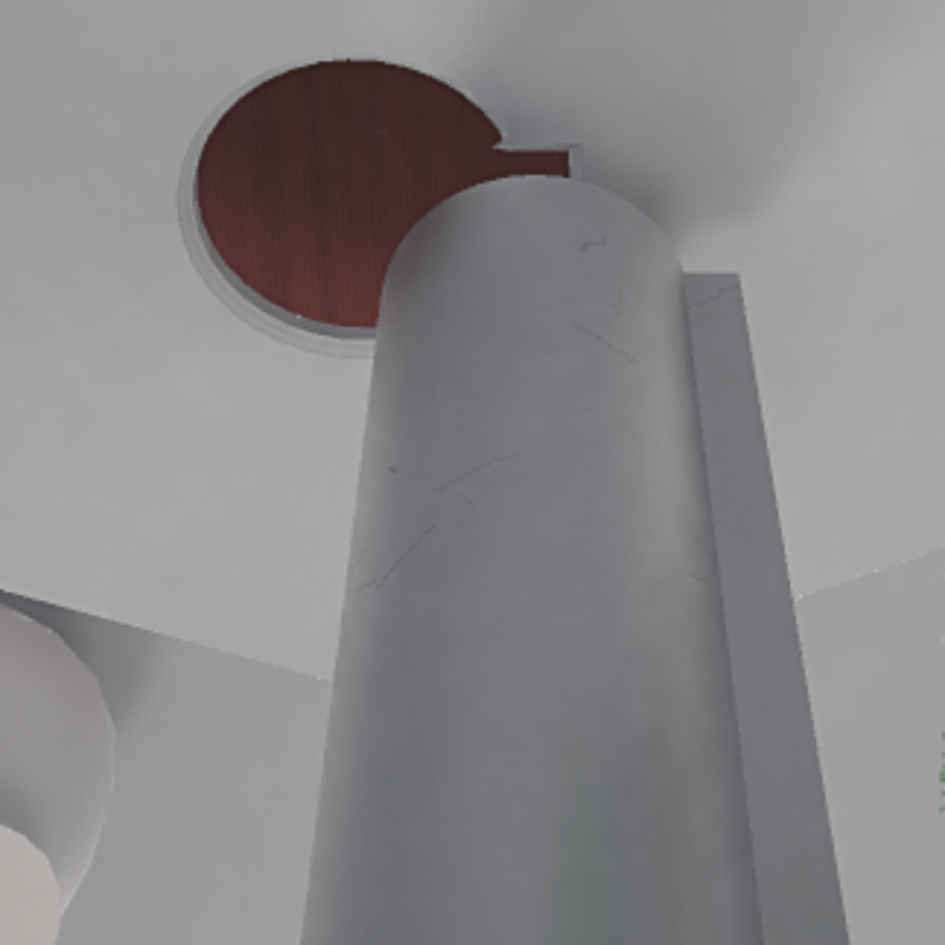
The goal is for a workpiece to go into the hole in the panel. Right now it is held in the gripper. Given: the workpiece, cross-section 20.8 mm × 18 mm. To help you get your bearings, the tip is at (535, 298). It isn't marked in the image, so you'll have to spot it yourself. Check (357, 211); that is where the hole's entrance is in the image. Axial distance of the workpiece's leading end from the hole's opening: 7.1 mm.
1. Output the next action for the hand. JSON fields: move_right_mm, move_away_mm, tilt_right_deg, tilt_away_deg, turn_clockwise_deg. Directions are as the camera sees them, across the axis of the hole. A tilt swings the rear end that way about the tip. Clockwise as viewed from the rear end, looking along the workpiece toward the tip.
{"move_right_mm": -11.1, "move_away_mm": -0.4, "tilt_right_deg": 0, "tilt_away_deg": 2, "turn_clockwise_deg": -1}
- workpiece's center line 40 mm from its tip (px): (534, 846)
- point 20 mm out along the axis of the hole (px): (324, 419)
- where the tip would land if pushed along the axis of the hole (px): (536, 230)
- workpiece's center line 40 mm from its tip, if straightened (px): (526, 867)
